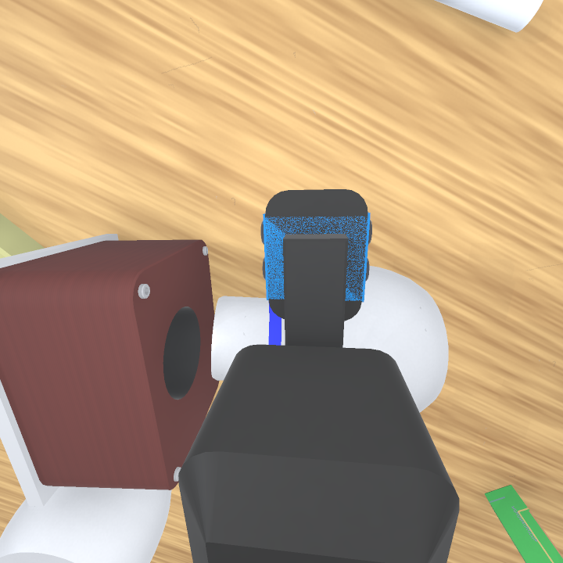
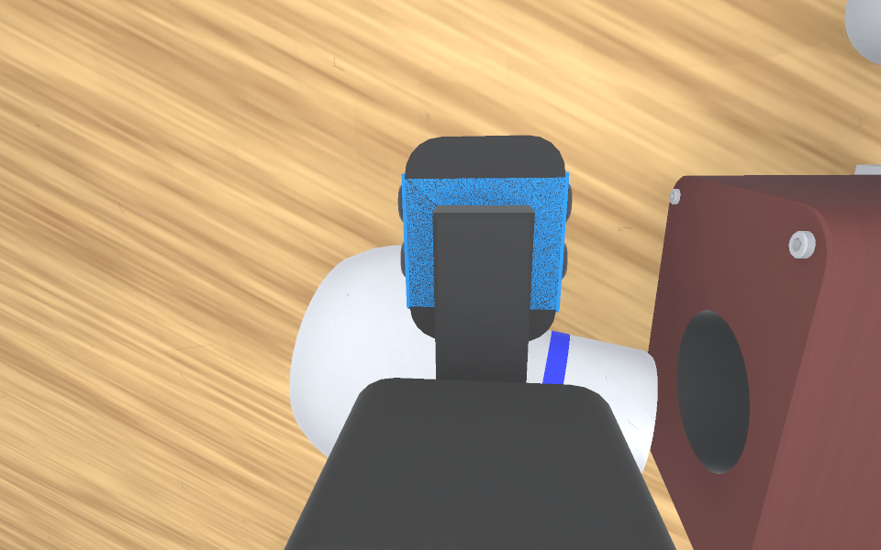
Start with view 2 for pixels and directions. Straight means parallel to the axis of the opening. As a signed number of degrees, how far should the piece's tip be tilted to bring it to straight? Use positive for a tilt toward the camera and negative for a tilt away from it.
-4°
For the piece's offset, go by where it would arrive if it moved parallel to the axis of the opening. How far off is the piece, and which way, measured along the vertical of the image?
7 mm toward the bottom
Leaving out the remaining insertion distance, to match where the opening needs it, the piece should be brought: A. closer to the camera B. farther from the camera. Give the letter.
A
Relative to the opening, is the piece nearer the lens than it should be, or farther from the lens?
Farther
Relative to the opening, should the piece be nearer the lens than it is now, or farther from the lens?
Nearer
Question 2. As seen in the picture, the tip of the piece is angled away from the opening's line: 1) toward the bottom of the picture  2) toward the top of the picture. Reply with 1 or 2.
1
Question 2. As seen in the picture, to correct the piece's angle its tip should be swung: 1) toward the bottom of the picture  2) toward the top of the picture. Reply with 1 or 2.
2
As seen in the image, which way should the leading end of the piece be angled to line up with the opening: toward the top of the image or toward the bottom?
top
